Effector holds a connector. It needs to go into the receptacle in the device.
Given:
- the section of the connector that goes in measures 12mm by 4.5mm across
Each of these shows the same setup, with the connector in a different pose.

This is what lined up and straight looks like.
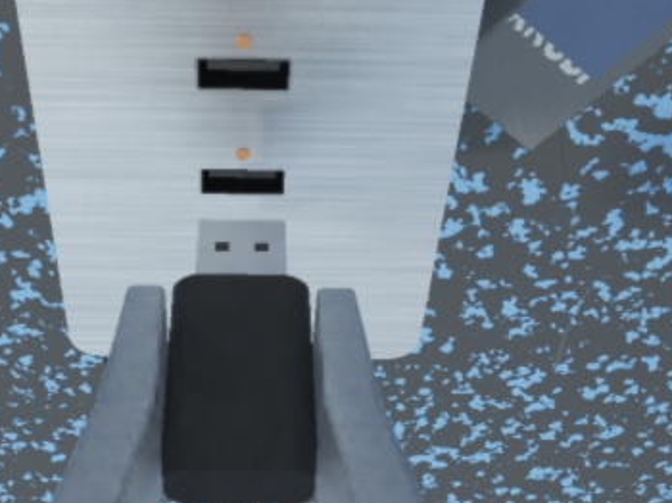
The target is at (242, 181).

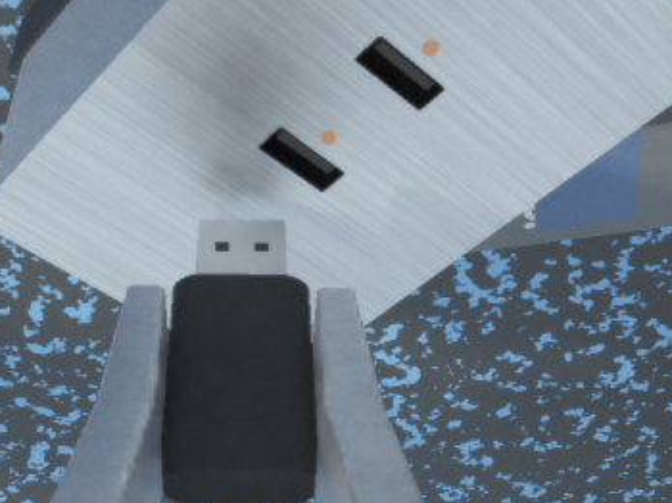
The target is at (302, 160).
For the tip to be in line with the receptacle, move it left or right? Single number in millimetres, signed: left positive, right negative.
-8.5
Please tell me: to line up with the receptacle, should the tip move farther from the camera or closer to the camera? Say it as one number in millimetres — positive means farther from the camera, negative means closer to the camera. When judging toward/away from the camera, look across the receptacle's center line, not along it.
-8.0
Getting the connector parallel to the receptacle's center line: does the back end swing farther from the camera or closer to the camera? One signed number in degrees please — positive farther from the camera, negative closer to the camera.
0.0
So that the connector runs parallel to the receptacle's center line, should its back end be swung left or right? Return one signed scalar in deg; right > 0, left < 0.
0.0
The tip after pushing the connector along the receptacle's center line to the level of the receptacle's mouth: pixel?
(242, 206)

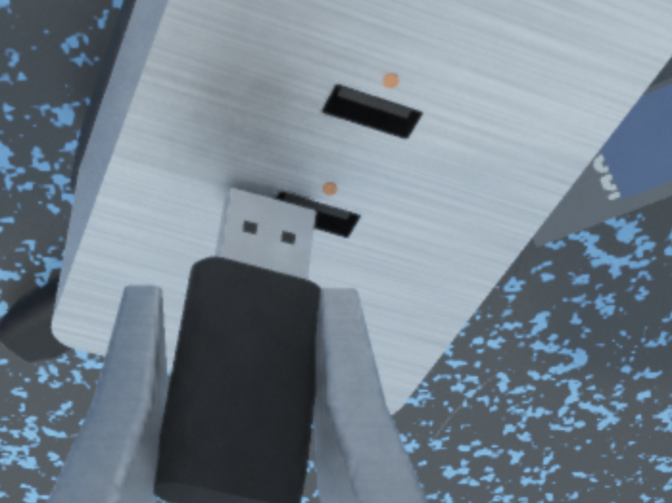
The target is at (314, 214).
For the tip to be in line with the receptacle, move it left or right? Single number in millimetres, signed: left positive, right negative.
-6.1
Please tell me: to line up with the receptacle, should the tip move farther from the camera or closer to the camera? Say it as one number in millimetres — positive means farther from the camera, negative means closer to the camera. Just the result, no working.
+2.6
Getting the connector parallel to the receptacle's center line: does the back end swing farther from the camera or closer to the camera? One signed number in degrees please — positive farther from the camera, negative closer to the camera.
-12.6
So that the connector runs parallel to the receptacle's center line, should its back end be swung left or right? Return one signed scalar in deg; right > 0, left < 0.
+7.9
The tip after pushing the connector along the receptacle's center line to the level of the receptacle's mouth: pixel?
(269, 202)

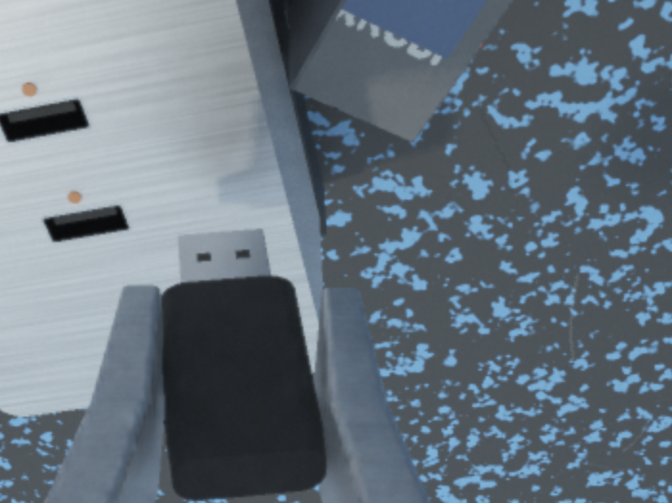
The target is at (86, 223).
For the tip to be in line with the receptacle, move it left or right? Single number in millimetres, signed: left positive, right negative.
+19.6
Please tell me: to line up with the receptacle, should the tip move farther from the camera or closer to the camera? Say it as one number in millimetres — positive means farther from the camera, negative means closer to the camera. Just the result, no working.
+7.7
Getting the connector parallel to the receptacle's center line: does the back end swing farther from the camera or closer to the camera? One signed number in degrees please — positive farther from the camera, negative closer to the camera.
+3.2
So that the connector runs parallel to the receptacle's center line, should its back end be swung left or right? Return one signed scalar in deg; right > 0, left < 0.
-6.0
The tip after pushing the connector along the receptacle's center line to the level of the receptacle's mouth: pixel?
(223, 202)

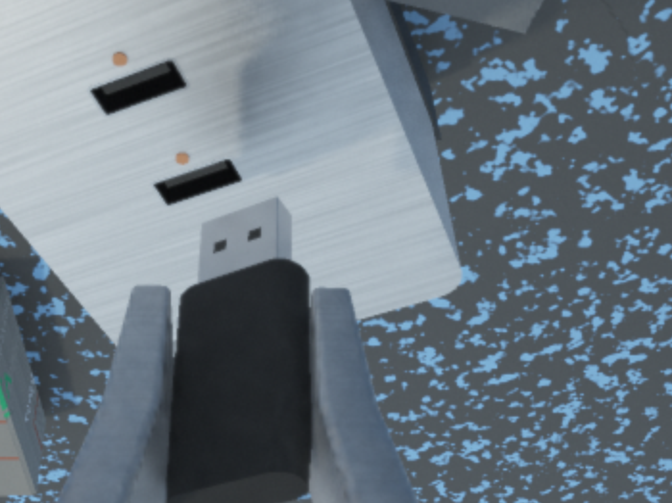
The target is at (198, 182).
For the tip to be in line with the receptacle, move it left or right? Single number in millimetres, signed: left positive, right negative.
+6.8
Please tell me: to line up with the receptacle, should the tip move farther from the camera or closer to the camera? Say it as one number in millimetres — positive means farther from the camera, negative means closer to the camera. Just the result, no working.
+2.3
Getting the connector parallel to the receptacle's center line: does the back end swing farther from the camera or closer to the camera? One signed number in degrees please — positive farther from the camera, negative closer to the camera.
-3.4
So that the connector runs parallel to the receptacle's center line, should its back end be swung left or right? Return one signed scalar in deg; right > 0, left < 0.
+2.3
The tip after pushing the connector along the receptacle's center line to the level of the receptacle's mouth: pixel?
(245, 170)

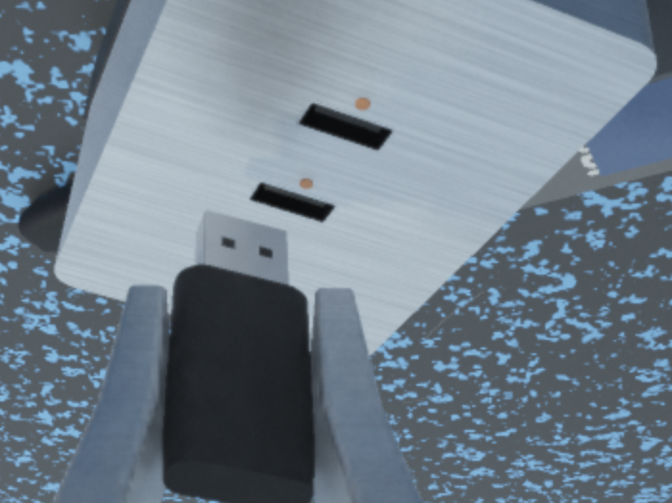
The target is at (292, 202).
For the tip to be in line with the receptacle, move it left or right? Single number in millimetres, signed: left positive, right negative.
-6.9
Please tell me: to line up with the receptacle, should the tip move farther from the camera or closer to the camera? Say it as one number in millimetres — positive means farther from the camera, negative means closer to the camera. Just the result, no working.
+6.1
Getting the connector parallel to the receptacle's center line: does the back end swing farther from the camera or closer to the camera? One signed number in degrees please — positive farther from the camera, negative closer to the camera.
+11.3
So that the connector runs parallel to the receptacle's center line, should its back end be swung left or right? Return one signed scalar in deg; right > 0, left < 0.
-4.1
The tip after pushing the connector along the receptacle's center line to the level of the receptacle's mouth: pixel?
(248, 171)
